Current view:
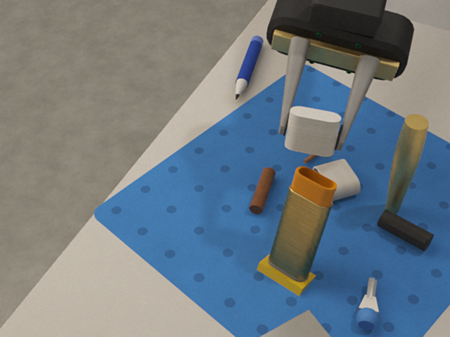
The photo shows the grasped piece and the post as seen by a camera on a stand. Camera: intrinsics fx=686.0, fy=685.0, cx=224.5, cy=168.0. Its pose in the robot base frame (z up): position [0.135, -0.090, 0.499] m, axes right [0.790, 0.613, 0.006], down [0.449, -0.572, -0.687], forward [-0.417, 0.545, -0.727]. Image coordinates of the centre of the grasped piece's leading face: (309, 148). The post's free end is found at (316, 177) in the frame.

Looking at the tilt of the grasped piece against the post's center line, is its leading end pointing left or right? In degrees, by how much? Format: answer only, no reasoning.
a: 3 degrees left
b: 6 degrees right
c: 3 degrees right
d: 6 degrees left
b
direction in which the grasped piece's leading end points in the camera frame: [-0.10, 0.86, 0.49]
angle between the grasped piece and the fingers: 60 degrees
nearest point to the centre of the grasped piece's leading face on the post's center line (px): (320, 163)
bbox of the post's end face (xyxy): [296, 166, 336, 189]
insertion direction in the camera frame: [-0.18, 0.82, 0.54]
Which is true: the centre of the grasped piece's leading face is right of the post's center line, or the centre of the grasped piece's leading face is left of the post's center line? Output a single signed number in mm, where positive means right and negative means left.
-12.3
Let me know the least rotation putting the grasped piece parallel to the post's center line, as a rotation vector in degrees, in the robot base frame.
[0, 6, -2]
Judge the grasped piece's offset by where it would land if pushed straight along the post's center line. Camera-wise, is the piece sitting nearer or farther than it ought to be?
farther
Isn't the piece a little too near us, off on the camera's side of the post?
No
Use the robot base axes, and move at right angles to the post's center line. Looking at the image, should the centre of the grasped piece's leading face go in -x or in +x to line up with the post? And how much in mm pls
+x, 18.1 mm
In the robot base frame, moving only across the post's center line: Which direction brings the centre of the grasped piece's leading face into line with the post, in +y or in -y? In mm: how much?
-y, 12.0 mm
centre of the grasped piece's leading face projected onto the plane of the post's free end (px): (305, 162)
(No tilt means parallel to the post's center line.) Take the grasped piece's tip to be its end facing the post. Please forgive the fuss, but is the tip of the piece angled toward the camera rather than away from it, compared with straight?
Yes
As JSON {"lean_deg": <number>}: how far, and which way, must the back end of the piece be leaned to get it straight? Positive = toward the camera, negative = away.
{"lean_deg": 2}
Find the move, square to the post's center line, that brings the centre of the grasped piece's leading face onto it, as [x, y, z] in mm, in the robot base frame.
[18.1, -12.0, 3.6]
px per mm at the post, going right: 1.3
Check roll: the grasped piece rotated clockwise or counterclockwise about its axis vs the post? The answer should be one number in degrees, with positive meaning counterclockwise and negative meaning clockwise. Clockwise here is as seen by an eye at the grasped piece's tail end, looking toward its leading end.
23
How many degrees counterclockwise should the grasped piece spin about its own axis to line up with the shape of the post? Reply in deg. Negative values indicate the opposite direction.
-23
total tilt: 6 degrees
